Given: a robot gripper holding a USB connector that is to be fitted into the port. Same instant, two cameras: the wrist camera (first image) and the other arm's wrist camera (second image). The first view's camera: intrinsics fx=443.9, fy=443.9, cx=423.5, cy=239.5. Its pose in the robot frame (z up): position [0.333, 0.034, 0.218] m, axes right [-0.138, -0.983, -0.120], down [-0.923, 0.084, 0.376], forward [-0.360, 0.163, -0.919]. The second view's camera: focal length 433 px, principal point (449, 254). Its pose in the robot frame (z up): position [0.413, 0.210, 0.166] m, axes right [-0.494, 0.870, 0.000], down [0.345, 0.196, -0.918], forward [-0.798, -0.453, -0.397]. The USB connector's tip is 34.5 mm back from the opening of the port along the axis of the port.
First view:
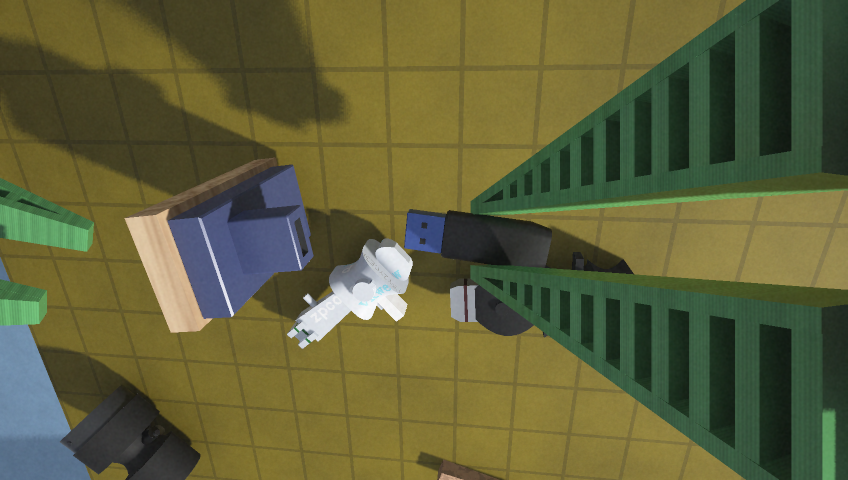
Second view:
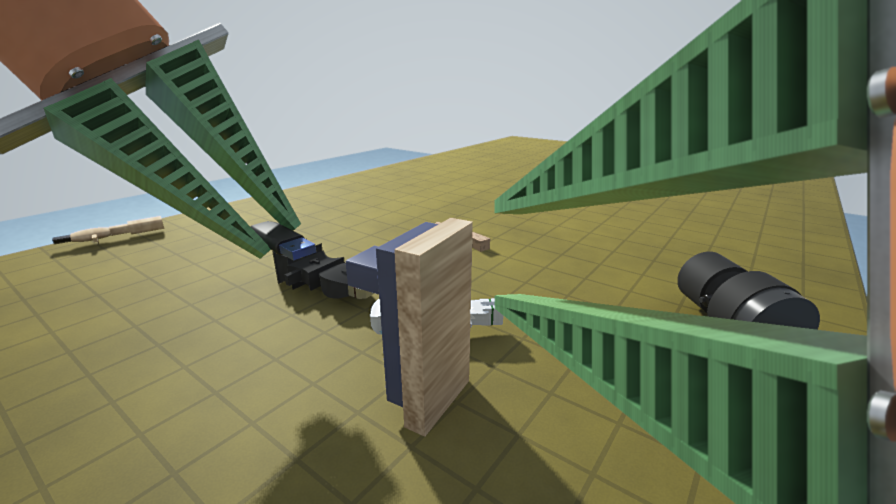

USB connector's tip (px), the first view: (406, 228)
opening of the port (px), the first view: (301, 237)
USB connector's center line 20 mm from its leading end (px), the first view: (469, 237)
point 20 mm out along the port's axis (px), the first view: (360, 231)
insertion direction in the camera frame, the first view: [-0.98, 0.08, 0.16]
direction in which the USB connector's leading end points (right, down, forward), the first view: [-0.99, -0.14, 0.08]
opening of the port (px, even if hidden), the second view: (361, 264)
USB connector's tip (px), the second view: (304, 252)
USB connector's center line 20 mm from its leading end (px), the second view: (283, 240)
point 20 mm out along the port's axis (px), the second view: (326, 255)
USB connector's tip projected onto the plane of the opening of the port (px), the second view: (363, 268)
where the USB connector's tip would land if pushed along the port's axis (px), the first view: (304, 237)

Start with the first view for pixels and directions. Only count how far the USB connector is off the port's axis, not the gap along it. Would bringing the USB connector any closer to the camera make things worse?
No

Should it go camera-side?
Yes.

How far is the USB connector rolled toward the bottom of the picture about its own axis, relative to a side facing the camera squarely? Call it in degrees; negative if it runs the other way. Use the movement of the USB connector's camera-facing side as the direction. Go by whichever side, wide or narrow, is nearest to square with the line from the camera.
20

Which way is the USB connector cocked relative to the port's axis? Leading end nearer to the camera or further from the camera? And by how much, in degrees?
nearer, 4°

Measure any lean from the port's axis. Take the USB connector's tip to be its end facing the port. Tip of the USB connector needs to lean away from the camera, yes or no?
Yes

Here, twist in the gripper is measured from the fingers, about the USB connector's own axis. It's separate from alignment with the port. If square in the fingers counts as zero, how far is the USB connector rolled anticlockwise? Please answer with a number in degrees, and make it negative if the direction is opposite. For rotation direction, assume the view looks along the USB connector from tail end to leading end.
21

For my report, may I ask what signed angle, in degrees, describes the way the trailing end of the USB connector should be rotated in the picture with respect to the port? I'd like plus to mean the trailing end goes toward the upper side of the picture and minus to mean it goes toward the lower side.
+13°

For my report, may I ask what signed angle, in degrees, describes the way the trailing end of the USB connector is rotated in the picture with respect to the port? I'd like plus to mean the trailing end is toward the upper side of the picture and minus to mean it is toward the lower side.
-13°

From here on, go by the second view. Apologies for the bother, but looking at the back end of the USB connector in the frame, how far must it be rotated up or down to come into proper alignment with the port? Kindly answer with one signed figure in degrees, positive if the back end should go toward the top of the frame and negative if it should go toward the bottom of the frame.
-8°

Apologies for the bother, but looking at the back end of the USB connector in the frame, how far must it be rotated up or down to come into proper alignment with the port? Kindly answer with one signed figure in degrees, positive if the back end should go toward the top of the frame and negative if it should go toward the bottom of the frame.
-8°
